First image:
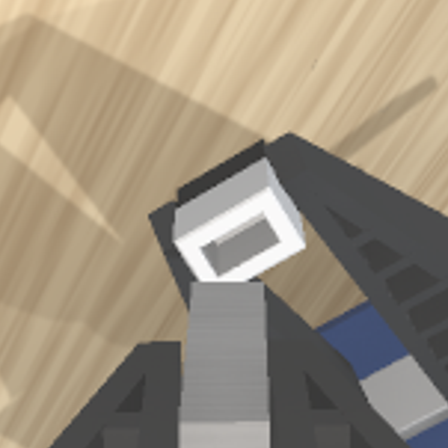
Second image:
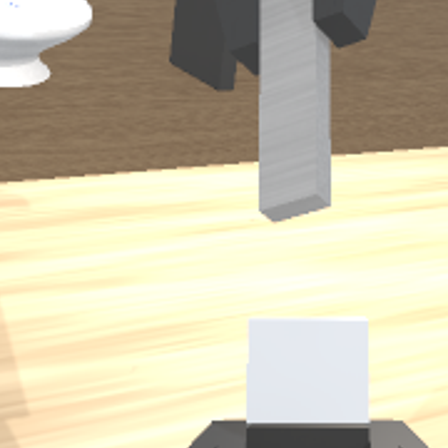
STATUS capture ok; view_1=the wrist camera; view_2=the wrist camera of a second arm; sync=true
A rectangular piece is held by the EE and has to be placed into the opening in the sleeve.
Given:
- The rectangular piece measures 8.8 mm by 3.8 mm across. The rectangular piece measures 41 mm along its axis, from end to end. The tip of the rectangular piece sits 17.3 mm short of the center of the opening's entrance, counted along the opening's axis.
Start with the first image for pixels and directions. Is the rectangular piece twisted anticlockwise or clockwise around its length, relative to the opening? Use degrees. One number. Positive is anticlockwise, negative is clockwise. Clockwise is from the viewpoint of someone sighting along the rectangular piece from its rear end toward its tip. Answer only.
-30
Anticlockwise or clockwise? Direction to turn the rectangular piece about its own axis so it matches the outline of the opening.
Anticlockwise
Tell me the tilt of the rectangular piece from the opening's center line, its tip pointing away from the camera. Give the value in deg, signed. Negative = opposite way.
2
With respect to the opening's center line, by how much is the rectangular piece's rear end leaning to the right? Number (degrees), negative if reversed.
-1
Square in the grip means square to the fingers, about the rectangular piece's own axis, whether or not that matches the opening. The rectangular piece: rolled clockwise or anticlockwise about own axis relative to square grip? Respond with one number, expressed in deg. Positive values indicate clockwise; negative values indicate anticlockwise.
0
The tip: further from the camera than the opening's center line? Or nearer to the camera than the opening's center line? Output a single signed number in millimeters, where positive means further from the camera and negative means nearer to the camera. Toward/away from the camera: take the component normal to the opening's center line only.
0
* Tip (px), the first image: (228, 296)
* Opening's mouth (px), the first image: (239, 245)
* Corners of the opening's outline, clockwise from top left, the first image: (199, 249), (262, 212), (280, 242), (217, 277)
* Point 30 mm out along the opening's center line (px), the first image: (244, 334)
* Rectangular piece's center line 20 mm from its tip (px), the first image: (226, 358)
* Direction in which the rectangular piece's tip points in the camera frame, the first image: [0.02, -0.42, 0.91]
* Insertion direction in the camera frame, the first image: [0.00, -0.45, 0.89]
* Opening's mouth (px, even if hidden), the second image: (307, 330)
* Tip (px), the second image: (294, 208)
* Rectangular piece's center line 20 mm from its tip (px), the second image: (294, 77)
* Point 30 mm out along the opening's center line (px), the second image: (307, 120)
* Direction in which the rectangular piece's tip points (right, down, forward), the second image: [0.00, 0.96, -0.28]
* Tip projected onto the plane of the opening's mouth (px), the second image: (294, 332)
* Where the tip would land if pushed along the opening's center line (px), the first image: (226, 248)
